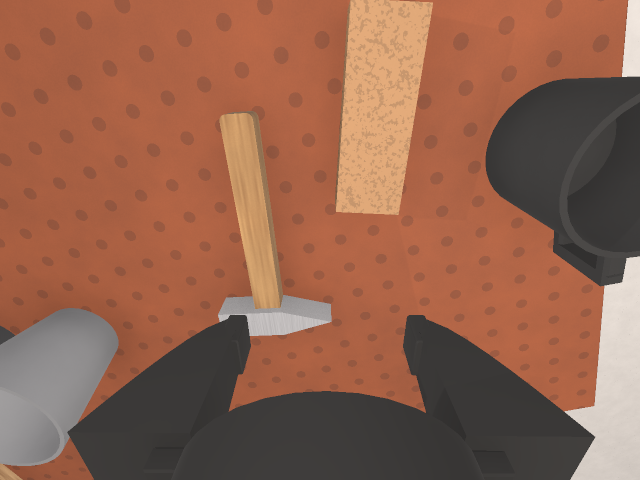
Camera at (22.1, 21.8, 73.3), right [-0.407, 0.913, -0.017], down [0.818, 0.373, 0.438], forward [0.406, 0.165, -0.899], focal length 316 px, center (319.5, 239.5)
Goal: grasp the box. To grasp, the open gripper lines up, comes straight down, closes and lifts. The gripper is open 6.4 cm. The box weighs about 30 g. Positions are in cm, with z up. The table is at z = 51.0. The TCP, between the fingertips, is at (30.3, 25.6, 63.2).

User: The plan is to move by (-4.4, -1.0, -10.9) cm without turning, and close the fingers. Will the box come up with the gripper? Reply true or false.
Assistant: false

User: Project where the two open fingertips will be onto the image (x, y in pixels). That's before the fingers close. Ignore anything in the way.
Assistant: (291, 164) and (388, 163)
